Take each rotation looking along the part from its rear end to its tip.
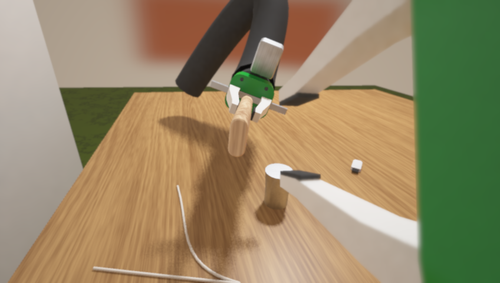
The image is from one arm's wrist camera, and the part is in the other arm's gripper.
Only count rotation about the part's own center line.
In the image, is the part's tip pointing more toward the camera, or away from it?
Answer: toward

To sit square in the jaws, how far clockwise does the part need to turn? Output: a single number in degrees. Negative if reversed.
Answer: -14
